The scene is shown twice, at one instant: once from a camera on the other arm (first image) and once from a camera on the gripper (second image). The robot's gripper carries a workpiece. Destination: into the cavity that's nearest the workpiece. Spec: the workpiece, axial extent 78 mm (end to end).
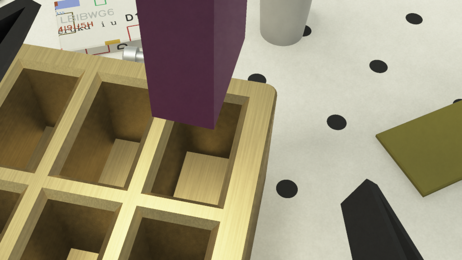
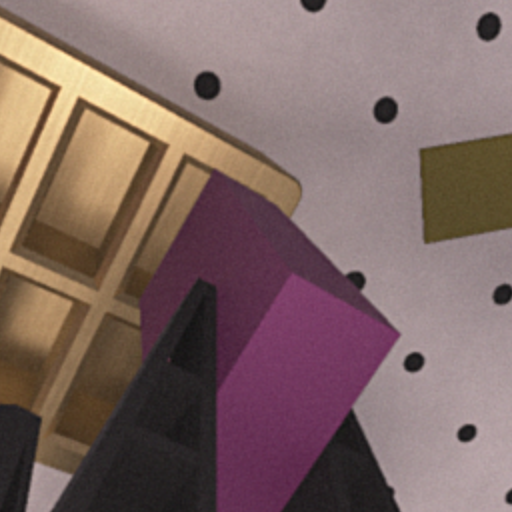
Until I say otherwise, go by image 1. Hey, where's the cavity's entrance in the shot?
(198, 142)

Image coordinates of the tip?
(201, 75)

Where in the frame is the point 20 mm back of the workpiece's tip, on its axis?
(199, 16)

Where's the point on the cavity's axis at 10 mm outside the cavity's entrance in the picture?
(198, 120)

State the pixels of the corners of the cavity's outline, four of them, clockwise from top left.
(182, 90), (242, 100), (217, 201), (149, 188)

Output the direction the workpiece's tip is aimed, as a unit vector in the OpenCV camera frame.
[-0.02, 0.60, 0.80]

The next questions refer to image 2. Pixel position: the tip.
(207, 253)

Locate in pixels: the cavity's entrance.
(189, 247)

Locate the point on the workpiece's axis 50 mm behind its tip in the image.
(240, 335)

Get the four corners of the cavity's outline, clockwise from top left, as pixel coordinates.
(188, 164), (256, 200), (190, 324), (123, 294)

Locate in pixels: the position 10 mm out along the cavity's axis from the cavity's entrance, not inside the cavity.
(192, 258)

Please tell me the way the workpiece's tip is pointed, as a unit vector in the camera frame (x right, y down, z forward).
[-0.18, -0.38, 0.91]

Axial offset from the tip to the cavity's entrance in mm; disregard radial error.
22.7 mm

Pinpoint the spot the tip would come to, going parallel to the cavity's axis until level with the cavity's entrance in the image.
(198, 229)

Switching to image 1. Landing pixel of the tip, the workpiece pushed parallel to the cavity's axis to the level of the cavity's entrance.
(202, 128)

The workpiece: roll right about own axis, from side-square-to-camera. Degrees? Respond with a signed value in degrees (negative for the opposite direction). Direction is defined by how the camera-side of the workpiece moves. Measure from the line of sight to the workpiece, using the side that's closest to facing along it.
-17

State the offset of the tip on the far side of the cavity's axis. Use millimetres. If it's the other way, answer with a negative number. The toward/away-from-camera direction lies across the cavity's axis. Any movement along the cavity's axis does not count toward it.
5.0

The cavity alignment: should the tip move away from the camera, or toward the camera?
toward

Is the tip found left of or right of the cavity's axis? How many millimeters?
right, 1.2 mm

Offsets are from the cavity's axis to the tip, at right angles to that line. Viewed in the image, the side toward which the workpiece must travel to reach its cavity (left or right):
Left

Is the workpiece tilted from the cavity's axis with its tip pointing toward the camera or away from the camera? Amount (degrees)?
0°

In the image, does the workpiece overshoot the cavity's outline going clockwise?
Yes.

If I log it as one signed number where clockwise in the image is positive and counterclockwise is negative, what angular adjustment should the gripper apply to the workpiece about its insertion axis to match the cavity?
-3°

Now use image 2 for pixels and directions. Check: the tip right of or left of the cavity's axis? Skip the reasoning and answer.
right

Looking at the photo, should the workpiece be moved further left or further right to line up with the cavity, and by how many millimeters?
Further left, 2.4 mm

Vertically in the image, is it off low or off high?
High

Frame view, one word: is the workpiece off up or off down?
up
